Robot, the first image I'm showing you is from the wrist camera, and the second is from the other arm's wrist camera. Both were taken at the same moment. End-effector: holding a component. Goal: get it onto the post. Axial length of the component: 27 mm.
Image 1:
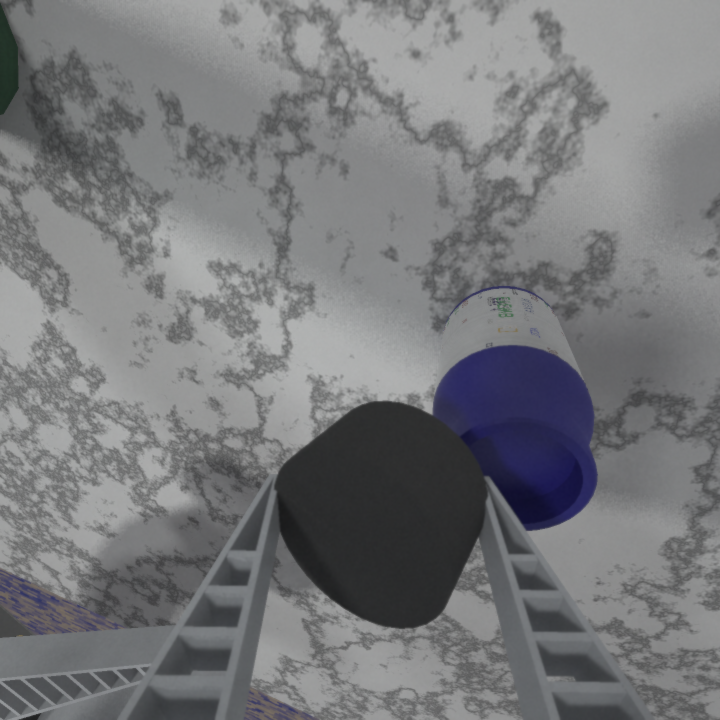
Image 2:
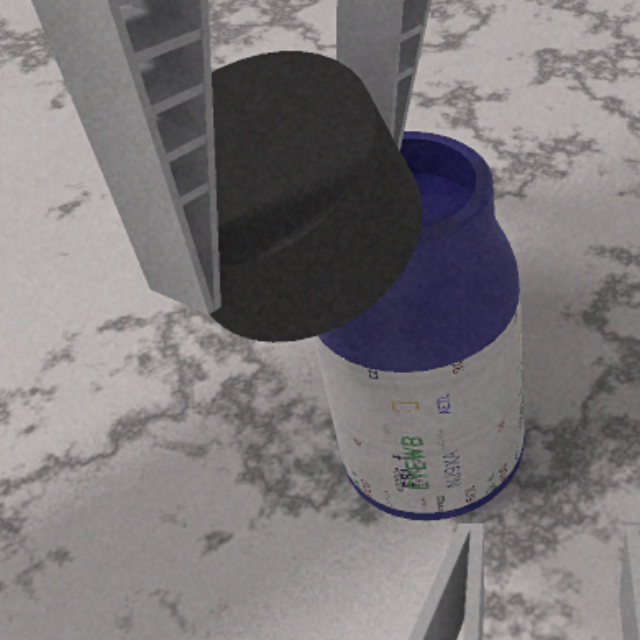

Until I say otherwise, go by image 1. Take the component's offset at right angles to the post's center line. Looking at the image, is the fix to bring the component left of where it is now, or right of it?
The fix is to bring it right.
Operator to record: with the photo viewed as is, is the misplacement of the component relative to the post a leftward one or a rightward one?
Leftward
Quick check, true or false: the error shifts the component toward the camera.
True
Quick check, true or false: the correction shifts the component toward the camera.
False
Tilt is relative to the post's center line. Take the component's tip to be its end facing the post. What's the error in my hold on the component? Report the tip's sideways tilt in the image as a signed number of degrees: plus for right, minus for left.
17.8°
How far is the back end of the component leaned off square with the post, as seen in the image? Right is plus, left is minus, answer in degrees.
-17.8°
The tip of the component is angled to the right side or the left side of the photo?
It is angled to the right side.
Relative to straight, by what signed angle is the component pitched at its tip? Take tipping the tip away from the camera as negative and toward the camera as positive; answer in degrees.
-6.5°
